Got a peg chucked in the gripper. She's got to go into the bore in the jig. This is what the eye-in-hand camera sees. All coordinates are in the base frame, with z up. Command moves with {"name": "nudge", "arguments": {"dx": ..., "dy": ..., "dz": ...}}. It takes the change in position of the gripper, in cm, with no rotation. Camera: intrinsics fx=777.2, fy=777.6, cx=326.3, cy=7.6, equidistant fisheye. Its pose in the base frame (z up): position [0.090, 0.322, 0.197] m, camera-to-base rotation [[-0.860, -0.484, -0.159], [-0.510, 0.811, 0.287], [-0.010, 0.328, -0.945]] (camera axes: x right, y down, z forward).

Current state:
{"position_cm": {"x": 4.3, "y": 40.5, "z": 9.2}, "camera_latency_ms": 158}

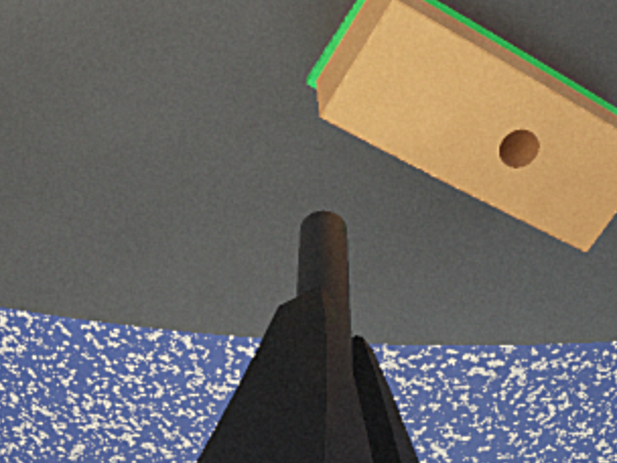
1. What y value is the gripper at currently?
40.5 cm

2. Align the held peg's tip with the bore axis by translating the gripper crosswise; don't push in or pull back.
{"name": "nudge", "arguments": {"dx": -4.1, "dy": -3.0, "dz": -0.3}}
